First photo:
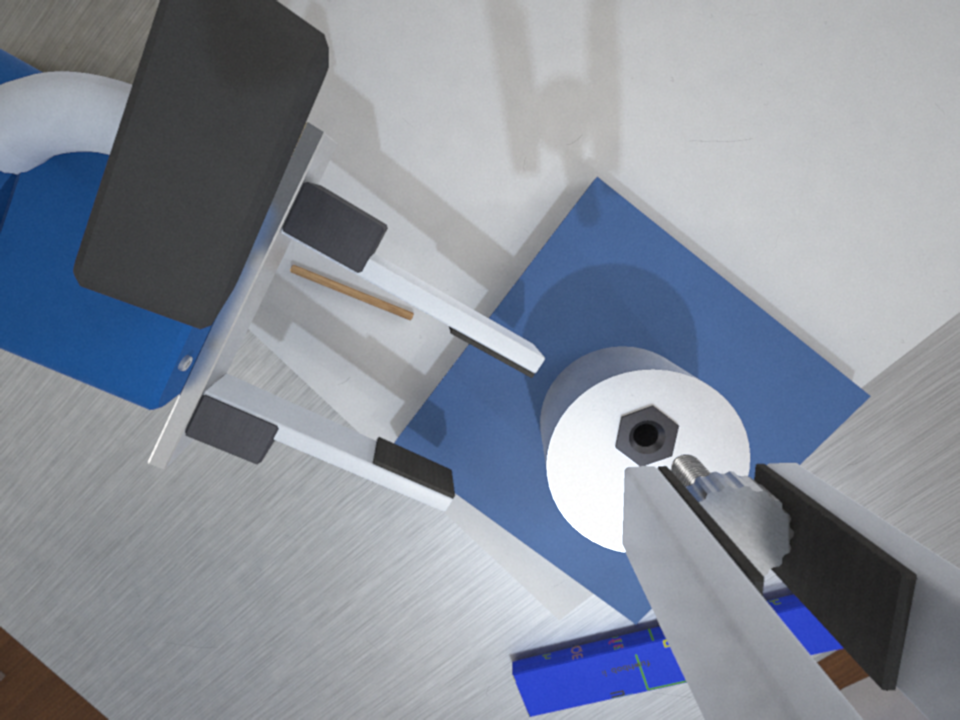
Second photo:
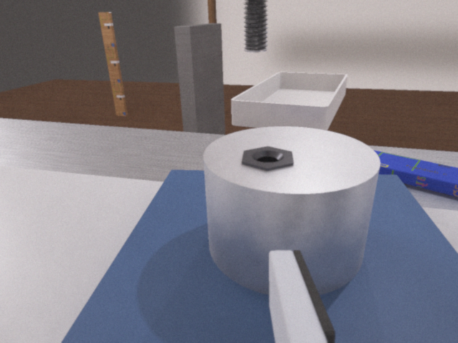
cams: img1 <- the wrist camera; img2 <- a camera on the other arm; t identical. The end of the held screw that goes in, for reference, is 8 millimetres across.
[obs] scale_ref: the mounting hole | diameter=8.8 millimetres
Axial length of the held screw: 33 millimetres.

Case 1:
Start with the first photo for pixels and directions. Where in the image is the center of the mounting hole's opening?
(647, 437)
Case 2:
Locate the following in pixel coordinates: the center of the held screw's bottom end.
(685, 467)
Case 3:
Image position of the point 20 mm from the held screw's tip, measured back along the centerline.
(713, 503)
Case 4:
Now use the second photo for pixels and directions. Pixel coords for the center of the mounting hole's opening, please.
(267, 156)
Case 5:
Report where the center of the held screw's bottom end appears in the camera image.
(255, 50)
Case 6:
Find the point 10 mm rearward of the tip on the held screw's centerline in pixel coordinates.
(255, 16)
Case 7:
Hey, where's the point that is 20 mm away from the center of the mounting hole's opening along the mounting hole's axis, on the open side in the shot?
(268, 106)
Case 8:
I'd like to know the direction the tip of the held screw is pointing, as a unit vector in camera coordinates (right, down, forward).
[0.04, 0.86, 0.51]
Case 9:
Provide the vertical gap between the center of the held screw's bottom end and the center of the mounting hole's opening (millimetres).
40 mm
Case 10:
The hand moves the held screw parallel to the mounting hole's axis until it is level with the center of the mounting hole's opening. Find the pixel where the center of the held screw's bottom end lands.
(255, 162)
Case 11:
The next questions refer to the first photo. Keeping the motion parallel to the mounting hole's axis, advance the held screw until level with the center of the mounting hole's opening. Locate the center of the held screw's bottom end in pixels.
(642, 416)
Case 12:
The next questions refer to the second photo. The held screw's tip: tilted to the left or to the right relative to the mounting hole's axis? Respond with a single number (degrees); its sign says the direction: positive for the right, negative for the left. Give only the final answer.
0
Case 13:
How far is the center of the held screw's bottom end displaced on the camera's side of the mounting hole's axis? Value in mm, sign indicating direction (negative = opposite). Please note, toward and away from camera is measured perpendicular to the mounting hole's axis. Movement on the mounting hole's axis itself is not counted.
6
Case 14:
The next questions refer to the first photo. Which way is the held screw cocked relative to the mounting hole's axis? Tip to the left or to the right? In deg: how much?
Right, 4°
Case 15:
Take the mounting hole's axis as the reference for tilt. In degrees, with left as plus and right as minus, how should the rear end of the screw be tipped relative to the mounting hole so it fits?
-4°
